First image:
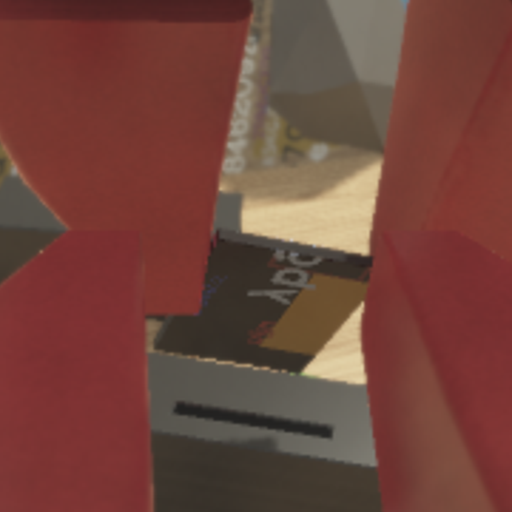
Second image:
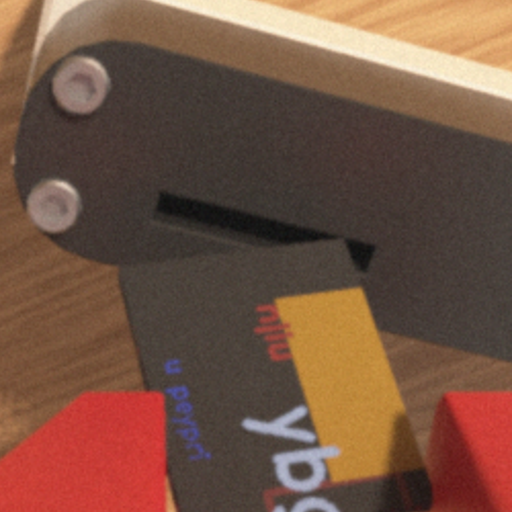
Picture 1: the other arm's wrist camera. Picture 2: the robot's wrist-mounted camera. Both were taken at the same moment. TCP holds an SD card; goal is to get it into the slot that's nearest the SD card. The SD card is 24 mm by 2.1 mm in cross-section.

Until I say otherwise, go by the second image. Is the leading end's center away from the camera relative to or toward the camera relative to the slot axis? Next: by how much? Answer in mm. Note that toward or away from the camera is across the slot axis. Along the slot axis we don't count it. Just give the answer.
Toward, 2.5 mm
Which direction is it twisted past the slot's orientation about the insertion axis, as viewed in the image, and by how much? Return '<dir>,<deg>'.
counterclockwise,15
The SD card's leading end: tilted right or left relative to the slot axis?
Left
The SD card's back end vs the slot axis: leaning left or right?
Right
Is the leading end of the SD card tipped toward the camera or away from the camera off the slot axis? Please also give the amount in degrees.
Toward, 33°
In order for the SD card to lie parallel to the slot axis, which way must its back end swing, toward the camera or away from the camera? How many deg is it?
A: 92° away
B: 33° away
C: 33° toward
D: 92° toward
C
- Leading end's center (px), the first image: (227, 357)
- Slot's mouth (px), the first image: (251, 419)
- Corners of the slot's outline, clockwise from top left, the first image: (176, 401), (331, 426), (330, 437), (172, 412)
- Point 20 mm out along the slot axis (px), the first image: (264, 309)
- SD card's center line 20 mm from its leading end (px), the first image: (273, 293)
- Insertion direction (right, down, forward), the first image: [-0.04, 0.86, 0.50]
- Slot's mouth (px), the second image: (265, 234)
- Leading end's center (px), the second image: (231, 257)
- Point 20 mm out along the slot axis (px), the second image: (285, 300)
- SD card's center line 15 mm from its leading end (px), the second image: (267, 376)
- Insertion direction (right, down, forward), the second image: [-0.02, -0.51, 0.86]
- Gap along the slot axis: 10.8 mm
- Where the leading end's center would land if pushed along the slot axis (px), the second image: (223, 224)
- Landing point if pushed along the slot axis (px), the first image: (221, 414)
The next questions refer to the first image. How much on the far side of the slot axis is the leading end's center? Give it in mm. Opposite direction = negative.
0.4
